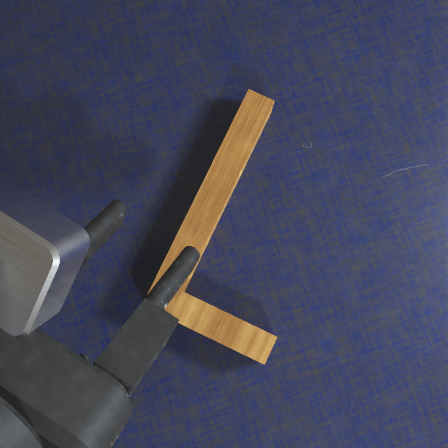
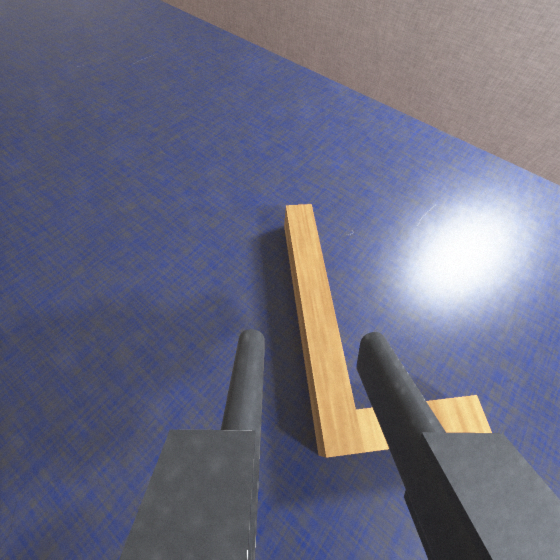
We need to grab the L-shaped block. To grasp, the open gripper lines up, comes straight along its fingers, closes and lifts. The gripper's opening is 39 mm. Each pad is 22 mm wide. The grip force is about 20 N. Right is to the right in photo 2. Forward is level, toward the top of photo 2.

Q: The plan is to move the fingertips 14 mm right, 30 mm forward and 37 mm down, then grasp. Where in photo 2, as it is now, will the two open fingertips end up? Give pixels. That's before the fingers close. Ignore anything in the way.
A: [290, 316] and [357, 318]

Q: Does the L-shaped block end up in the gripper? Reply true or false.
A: false

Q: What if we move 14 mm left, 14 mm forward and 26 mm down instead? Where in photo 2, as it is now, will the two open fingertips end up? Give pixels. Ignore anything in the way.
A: [238, 336] and [313, 337]

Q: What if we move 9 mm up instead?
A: [264, 344] and [363, 347]
